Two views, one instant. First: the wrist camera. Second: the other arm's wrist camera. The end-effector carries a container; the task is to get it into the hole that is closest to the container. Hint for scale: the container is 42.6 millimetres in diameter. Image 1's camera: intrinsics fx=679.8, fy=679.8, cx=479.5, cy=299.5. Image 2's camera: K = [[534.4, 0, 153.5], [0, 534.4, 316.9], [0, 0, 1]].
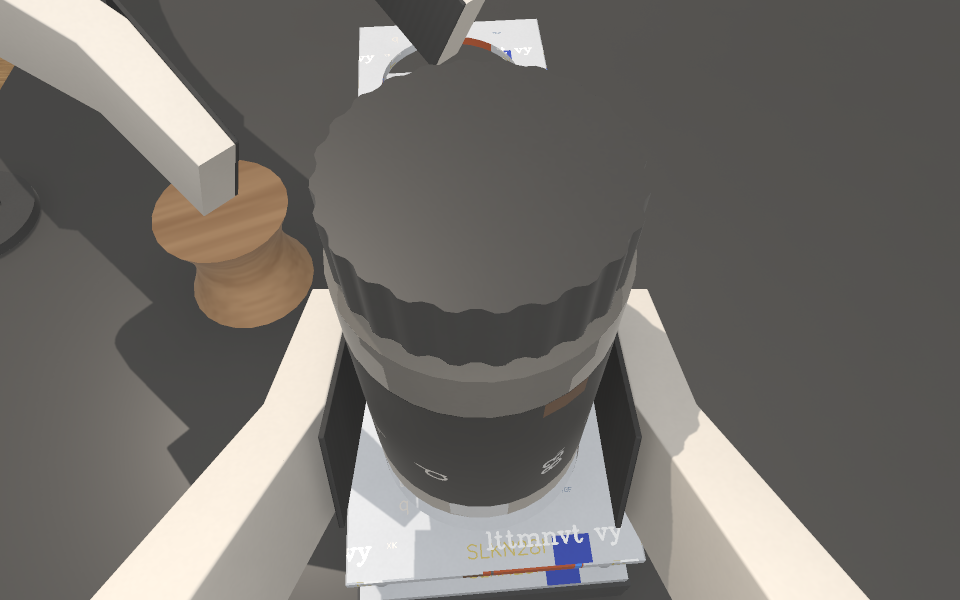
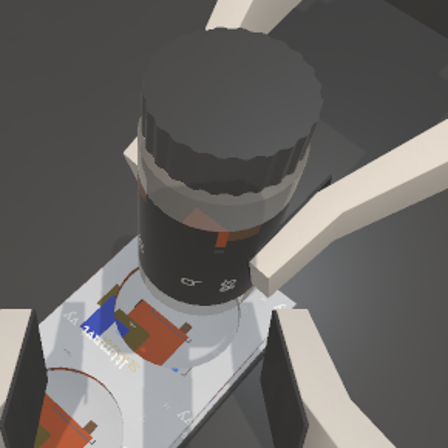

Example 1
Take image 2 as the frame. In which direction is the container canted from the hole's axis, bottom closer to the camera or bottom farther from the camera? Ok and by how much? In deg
0°
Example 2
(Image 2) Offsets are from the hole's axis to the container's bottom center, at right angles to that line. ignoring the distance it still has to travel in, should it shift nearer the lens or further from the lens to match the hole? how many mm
nearer the lens, 6.2 mm
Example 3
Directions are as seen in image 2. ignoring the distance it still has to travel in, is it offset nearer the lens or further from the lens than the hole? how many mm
further from the lens, 6.2 mm
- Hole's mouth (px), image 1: (481, 430)
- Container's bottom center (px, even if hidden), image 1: (480, 419)
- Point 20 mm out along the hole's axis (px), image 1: (481, 397)
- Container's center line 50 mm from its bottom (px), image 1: (480, 290)
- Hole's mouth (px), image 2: (177, 308)
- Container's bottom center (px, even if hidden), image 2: (198, 263)
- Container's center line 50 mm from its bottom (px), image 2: (217, 167)
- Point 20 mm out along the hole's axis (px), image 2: (180, 284)
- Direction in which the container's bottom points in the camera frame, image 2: [-0.02, 0.42, 0.91]
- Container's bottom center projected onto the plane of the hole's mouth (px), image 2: (192, 297)
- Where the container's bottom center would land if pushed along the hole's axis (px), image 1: (480, 460)
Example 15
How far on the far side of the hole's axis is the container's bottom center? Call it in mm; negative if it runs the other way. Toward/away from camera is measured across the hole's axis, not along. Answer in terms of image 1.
-7.9
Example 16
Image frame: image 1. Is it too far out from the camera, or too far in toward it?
Too far in toward the camera, 7.9 mm.
